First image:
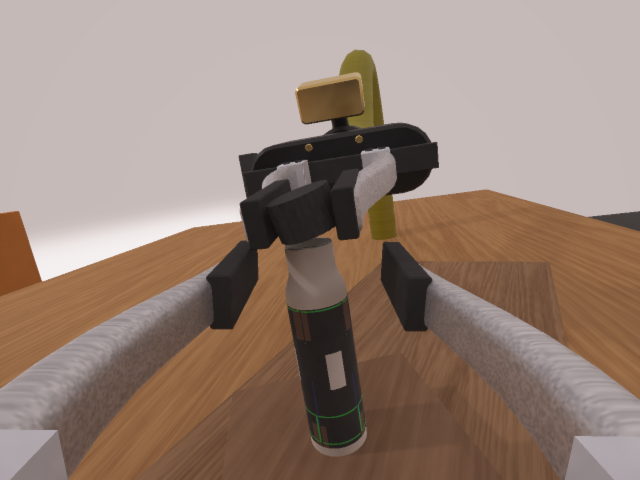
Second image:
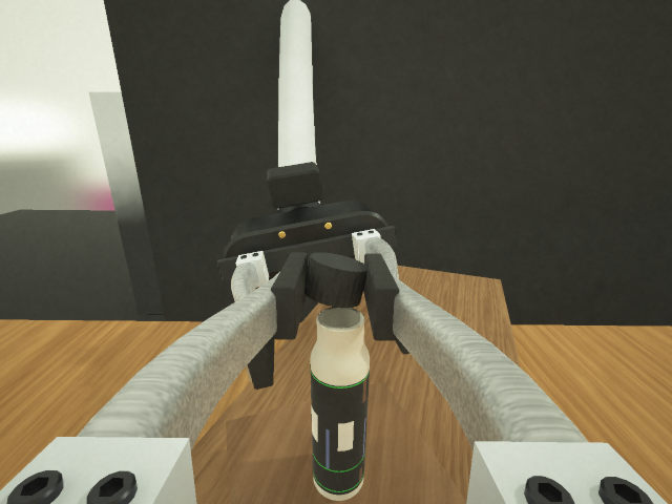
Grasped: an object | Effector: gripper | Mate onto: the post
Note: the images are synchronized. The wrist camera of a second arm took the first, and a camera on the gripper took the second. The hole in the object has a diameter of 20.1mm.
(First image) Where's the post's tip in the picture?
[308, 242]
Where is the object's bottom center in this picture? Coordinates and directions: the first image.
[311, 230]
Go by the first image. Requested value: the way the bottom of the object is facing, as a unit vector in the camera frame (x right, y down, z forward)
[0.37, 0.89, 0.28]
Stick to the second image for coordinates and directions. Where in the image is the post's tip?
[340, 317]
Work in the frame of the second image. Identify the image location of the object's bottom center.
[331, 295]
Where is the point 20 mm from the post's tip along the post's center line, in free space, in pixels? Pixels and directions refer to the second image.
[341, 271]
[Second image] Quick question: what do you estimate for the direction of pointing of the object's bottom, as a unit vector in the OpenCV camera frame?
[-0.22, 0.95, 0.21]
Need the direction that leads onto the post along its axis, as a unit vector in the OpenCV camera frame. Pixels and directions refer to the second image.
[-0.01, 0.94, 0.34]
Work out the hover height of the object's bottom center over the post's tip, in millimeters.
6.2 mm
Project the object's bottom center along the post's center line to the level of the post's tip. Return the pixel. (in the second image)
[331, 308]
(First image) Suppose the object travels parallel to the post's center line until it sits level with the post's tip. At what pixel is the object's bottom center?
[314, 246]
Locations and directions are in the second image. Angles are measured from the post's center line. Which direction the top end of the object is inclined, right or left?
It is inclined to the right.
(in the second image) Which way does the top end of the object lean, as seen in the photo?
Right
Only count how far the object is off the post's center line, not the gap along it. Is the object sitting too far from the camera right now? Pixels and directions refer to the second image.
Yes
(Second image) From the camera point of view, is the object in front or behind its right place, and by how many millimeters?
Behind, 6.9 mm
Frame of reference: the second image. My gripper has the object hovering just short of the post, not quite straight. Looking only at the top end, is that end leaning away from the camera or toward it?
Away from the camera.
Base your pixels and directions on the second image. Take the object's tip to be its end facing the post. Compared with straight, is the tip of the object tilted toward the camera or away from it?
The tip is tilted 8° toward the camera.
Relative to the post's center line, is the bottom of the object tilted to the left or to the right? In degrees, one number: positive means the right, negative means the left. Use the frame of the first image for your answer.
13
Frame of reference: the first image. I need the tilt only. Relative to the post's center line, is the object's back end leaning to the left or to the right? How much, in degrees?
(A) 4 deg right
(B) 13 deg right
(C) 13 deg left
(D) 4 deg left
C
